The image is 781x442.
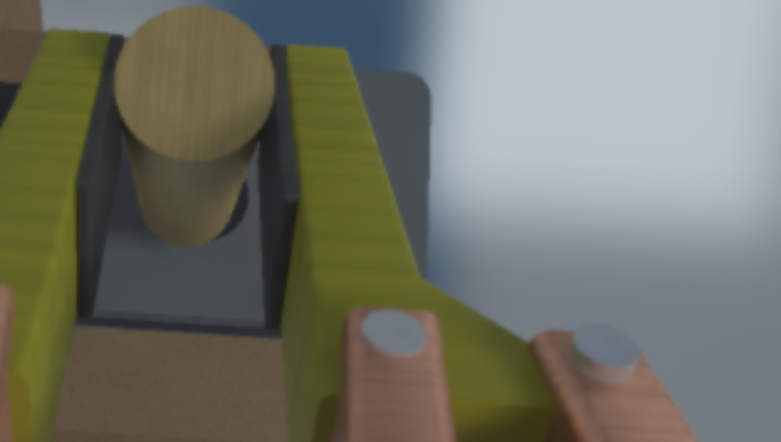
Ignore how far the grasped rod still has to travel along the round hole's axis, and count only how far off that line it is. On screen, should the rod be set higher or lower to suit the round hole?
higher
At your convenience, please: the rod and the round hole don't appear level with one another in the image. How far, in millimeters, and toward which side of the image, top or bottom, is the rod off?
Toward the bottom, 1.6 mm
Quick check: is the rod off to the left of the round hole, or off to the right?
It's off to the left.
